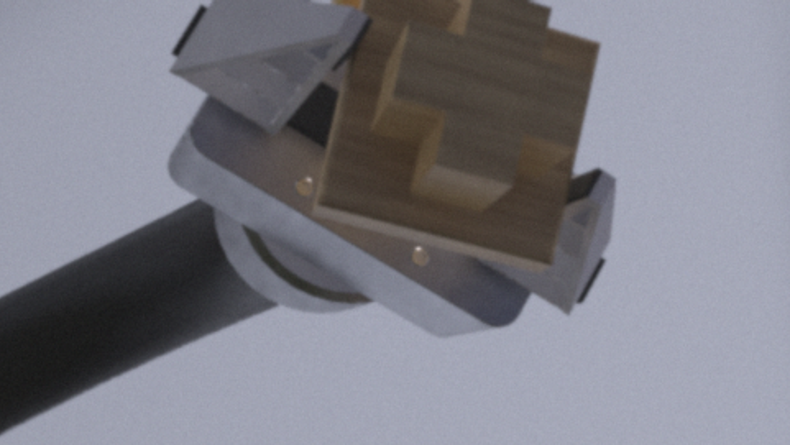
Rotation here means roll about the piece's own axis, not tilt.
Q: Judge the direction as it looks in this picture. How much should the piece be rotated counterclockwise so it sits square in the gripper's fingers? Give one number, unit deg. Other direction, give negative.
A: -16.6
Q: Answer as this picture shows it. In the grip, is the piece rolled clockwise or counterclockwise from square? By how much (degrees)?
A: counterclockwise, 16.6°
